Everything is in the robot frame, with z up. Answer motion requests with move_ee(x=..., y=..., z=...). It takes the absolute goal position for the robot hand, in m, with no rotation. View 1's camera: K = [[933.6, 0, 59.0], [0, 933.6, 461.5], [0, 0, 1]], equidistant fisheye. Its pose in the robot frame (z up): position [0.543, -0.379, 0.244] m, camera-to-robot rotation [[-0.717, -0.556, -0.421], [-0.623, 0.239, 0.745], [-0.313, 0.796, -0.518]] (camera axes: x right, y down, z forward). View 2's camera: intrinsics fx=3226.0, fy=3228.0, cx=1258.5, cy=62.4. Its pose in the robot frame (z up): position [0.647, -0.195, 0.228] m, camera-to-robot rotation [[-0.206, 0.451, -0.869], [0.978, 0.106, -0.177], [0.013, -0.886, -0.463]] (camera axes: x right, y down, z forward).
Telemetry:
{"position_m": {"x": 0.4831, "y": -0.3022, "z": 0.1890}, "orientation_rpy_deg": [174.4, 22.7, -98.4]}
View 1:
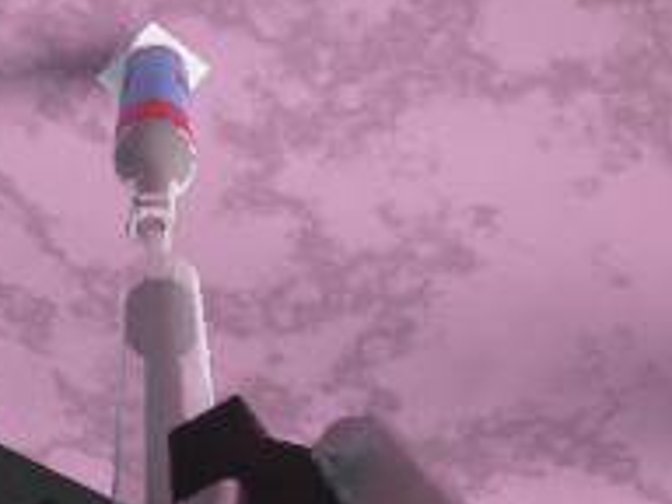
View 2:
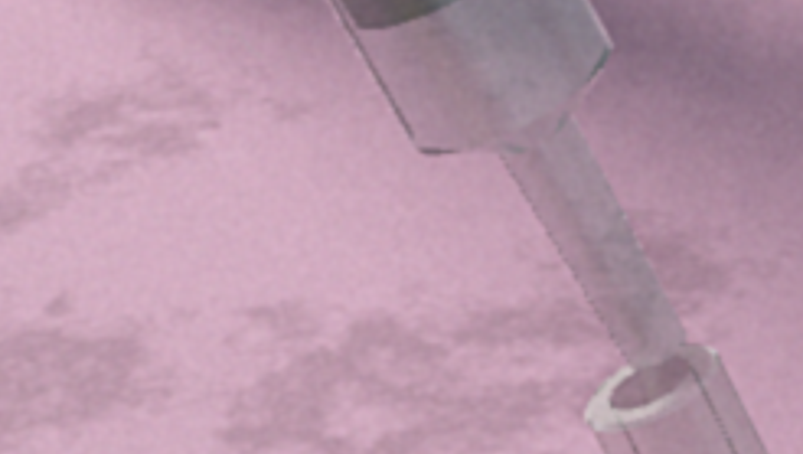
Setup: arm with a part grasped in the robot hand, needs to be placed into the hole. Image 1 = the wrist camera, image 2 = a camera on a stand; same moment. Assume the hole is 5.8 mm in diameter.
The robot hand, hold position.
move_ee(x=0.4831, y=-0.3022, z=0.1890)
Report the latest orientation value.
[174.4, 22.7, -98.4]
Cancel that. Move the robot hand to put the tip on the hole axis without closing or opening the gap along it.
move_ee(x=0.4853, y=-0.3024, z=0.1888)
